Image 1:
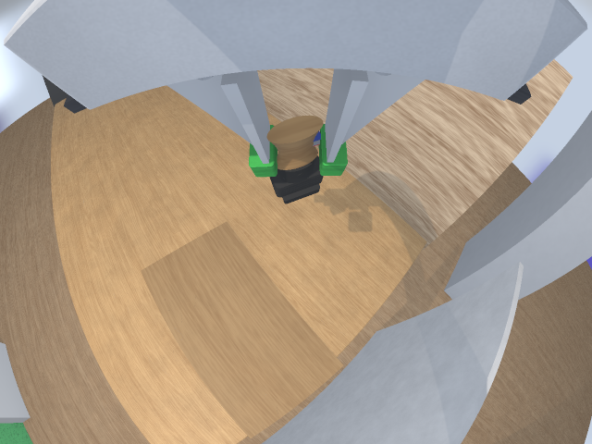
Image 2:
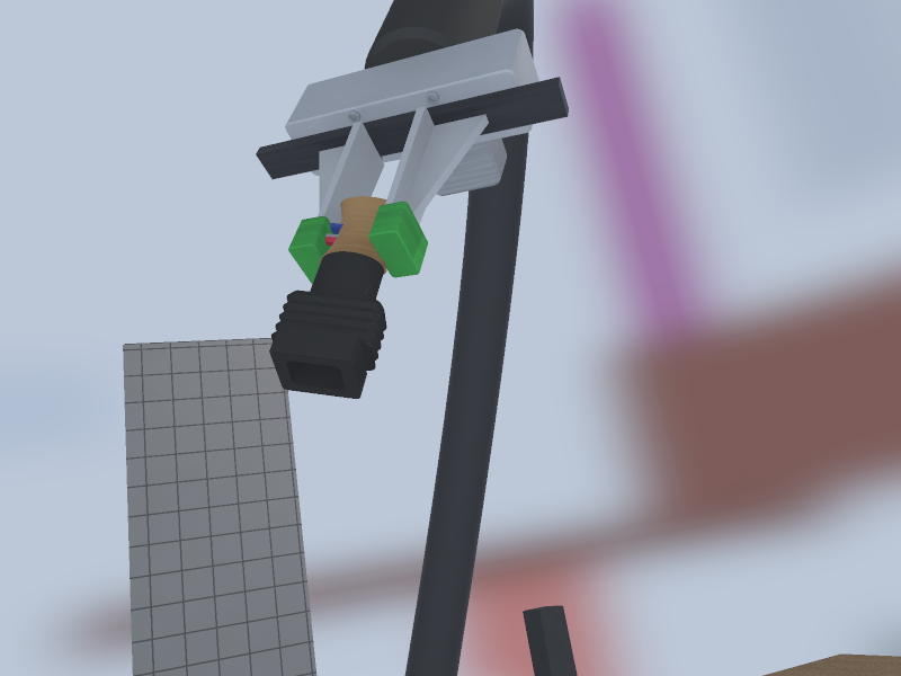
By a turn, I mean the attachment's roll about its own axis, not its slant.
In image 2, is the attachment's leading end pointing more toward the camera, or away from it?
Toward
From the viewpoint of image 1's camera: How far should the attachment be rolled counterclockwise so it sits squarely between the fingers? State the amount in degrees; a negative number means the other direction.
-20
